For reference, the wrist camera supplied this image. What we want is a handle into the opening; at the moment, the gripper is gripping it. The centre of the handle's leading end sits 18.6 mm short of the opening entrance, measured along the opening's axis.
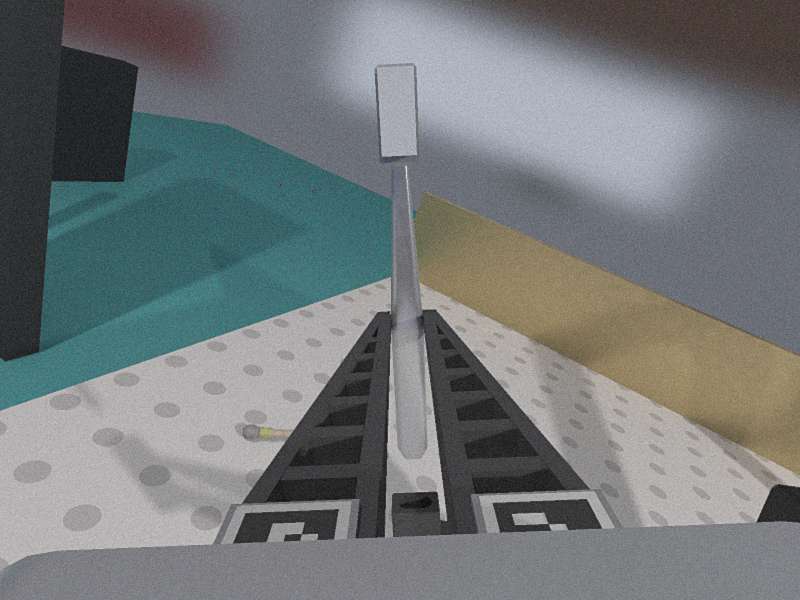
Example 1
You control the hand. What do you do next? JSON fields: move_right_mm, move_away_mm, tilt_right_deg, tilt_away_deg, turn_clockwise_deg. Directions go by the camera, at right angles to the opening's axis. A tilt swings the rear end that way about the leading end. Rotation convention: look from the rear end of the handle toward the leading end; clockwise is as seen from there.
{"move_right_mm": 0.0, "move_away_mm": 0.0, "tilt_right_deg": 0, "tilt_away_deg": 0, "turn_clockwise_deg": 0}
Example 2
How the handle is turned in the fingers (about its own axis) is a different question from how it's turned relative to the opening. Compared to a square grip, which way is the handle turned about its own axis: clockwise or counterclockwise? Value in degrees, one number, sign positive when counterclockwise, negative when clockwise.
0
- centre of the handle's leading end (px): (413, 456)
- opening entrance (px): (415, 502)
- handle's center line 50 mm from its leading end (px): (406, 317)
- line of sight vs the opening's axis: 50 degrees
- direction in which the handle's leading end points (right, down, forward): [0.05, 0.95, 0.30]
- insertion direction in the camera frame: [0.05, 0.95, 0.30]
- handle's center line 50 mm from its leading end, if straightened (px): (406, 317)
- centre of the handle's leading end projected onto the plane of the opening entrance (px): (415, 502)
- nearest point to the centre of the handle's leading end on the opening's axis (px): (413, 456)
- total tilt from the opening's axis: 0 degrees
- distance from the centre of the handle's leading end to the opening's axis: 0 mm
